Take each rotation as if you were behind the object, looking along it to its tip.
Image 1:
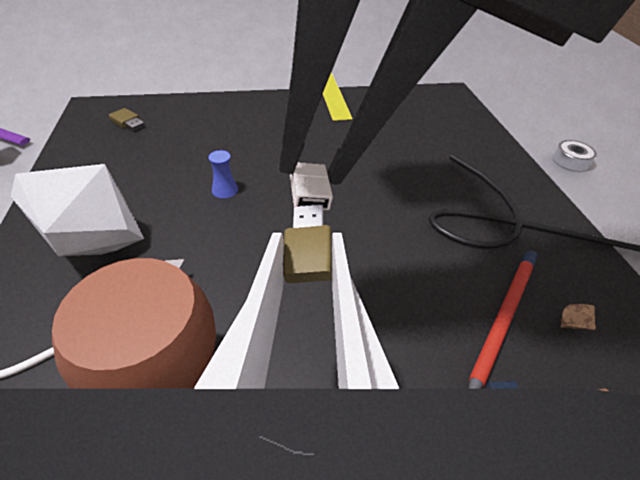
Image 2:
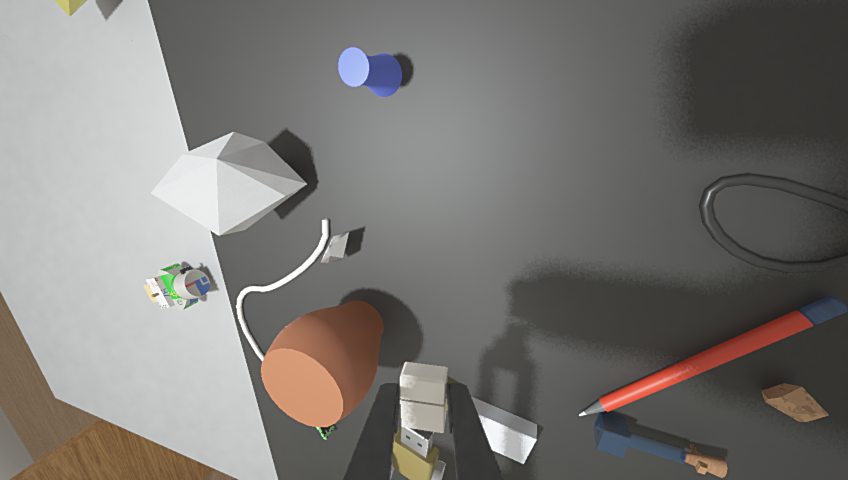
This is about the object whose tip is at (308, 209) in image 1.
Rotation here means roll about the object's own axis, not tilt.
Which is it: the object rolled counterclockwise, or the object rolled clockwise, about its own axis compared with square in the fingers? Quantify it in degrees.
8° counterclockwise
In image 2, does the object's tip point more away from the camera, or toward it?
toward
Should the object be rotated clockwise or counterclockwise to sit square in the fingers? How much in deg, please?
8° clockwise
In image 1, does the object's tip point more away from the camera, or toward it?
away
